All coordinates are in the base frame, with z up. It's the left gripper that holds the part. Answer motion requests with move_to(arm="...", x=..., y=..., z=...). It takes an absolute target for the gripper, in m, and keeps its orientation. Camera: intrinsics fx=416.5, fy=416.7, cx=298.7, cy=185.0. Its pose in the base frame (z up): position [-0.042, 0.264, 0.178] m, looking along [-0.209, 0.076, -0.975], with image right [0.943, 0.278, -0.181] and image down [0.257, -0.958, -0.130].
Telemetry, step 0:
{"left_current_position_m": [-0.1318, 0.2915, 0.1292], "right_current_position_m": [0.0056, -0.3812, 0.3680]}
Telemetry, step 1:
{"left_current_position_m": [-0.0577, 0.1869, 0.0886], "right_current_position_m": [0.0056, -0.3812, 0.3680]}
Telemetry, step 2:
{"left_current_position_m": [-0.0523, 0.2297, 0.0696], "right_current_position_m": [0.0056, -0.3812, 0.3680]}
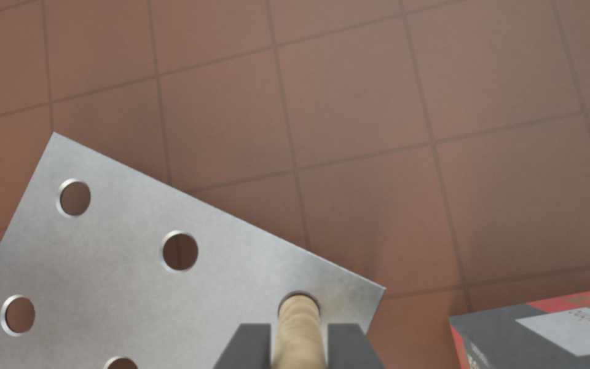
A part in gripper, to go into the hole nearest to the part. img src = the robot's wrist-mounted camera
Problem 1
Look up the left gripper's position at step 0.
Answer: [-0.1318, 0.2915, 0.1292]
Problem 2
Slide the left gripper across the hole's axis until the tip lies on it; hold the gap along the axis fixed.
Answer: move_to(arm="left", x=-0.0524, y=0.2298, z=0.0696)
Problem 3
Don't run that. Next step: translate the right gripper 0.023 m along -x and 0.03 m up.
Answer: move_to(arm="right", x=-0.0174, y=-0.3812, z=0.3980)
